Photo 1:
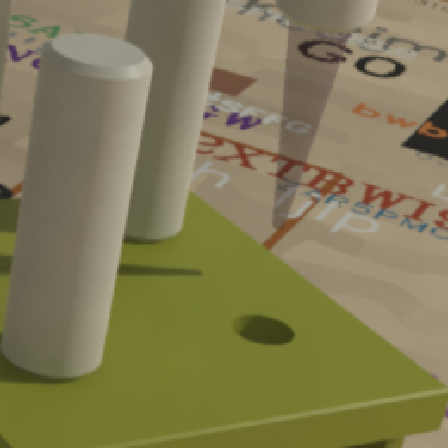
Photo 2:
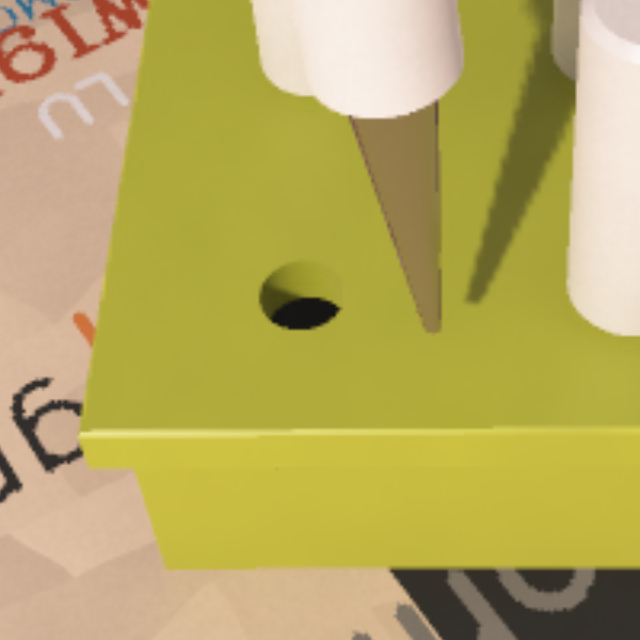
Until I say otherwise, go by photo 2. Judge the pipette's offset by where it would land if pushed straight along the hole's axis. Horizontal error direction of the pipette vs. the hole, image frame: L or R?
R
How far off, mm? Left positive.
-11.8 mm
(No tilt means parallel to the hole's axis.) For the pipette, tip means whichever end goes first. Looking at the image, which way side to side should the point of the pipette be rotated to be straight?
Left
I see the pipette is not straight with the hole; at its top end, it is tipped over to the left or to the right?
It is tipped to the left.
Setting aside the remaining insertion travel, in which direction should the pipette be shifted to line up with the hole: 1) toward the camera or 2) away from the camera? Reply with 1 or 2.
2
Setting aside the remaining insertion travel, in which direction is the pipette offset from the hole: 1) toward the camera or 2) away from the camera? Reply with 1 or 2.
1
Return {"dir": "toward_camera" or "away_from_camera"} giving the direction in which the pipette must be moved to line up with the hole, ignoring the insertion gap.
{"dir": "away_from_camera"}
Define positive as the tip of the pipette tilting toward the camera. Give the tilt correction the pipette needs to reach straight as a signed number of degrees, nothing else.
-6.2
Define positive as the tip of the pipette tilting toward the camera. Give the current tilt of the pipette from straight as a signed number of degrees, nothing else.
6.2
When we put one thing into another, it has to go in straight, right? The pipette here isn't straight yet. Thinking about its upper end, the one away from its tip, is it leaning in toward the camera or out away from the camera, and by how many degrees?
Out away from the camera, 6.2 degrees.
